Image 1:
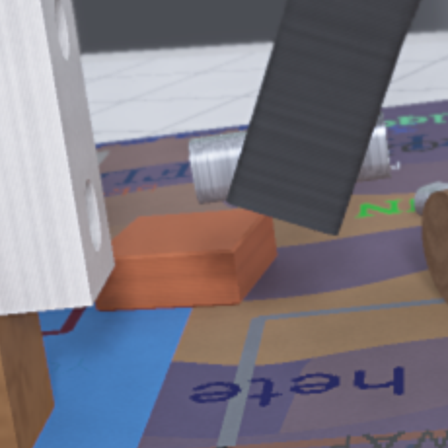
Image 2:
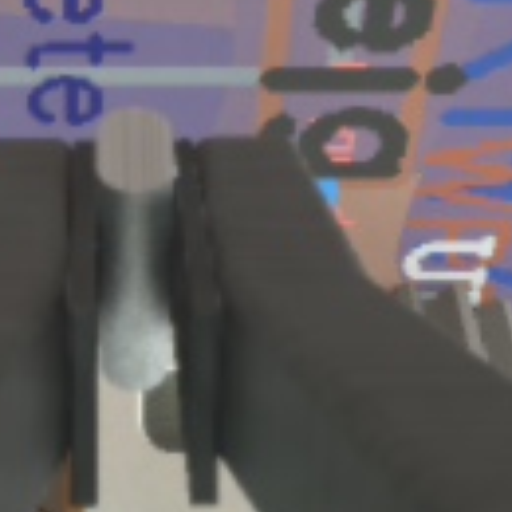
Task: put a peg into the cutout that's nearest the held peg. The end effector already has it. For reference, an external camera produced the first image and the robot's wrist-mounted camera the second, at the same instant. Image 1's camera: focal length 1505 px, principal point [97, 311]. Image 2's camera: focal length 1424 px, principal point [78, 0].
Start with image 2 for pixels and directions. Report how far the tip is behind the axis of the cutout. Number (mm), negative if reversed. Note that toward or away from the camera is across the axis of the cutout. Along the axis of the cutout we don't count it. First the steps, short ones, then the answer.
Image 2: tip at [133, 348], cutout at [174, 408]
Image 1: tip at [195, 171], cutout at [93, 215]
Let g be the gap along the axis, d the offset away from image 2's camera, and s the offset to the right in image 2
s ≈ -4.2 mm
In image 2 it looks 5.2 mm out along the axis: 0.57 g + 0.82 d + 0.02 s = 5.2
In image 1 it looks 15.3 mm out along the axis: 0.98 g + 0.04 d - 0.21 s = 15.3
Solving: g = 14.9 mm, d = -3.9 mm
Answer: -3.9

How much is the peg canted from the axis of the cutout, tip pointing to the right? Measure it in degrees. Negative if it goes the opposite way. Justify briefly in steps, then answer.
Tip at [133, 348]
20 mm back along its center line: [134, 207]
If it were straight, that would be at [135, 203]
The difference has a component of 1.2 px to the left
At about 11.78 px/mm, that's 1.2 / 11.78 = 0.1 mm
Its tail end leans asin(0.1 / 20) = 0° that way
Answer: 0

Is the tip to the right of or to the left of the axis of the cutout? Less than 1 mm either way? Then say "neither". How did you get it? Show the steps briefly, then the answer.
Tip at [133, 348], cutout at [174, 408]
Gap along the axis ≈ 14.9 mm
Pushed straight in, it lands at [132, 439]
Its miss has a component of 41.6 px to the left
Scale that way ≈ 9.86 px/mm
Offset = 41.6 / 9.86 = 4.2 mm
Answer: left

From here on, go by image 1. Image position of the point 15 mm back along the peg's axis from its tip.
[299, 156]

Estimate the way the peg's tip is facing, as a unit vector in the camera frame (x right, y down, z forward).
[-0.97, 0.12, 0.21]

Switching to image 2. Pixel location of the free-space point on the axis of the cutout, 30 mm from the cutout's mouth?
[184, 211]

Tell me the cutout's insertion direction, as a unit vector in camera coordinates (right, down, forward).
[0.01, 0.77, 0.64]

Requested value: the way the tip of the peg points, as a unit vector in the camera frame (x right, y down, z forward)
[0.02, 0.76, 0.65]

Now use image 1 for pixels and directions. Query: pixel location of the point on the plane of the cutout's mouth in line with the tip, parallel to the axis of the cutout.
[94, 184]

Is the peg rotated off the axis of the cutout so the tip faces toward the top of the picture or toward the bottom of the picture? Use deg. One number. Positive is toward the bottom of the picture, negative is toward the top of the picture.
1
